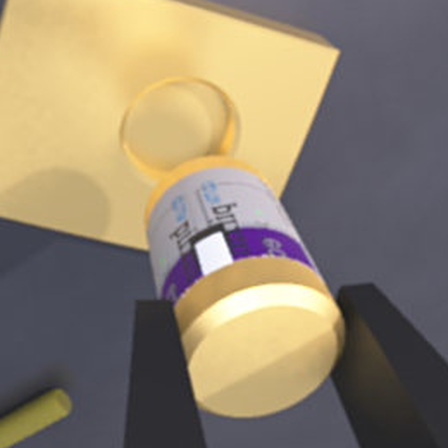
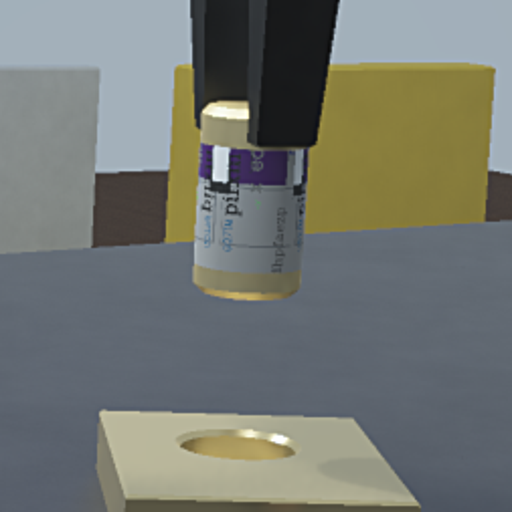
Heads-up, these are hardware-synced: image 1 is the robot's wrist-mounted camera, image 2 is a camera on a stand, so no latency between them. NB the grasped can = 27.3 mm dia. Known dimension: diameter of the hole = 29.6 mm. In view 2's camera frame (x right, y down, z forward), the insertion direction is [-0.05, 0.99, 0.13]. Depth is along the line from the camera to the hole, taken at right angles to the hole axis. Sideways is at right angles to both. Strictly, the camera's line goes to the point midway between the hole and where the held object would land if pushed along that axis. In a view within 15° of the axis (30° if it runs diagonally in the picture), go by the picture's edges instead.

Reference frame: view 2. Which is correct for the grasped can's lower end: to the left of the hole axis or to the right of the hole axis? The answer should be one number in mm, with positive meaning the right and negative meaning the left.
0
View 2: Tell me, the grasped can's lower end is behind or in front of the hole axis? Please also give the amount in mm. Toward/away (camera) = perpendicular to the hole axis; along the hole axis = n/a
In front, 1 mm
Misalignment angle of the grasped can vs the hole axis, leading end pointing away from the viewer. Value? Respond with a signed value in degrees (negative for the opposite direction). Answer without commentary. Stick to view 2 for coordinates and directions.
0
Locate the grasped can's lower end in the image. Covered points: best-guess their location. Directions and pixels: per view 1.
[208, 210]
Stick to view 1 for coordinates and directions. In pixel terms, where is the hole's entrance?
[180, 135]
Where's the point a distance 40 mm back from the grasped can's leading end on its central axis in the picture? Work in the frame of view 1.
[253, 334]
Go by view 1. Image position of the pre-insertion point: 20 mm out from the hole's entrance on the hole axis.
[193, 170]
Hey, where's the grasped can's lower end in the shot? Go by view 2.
[246, 291]
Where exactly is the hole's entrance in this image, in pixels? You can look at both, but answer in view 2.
[238, 444]
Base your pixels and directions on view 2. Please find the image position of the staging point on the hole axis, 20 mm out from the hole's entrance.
[242, 368]
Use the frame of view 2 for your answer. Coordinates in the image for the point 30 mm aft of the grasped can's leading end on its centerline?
[252, 174]
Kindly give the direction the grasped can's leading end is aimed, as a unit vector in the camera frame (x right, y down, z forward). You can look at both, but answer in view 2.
[-0.05, 0.99, 0.13]
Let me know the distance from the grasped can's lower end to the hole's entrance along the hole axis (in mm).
40 mm
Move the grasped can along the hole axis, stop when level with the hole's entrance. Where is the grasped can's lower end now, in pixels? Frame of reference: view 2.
[237, 444]
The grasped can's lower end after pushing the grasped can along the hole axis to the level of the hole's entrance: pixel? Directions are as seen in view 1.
[179, 134]
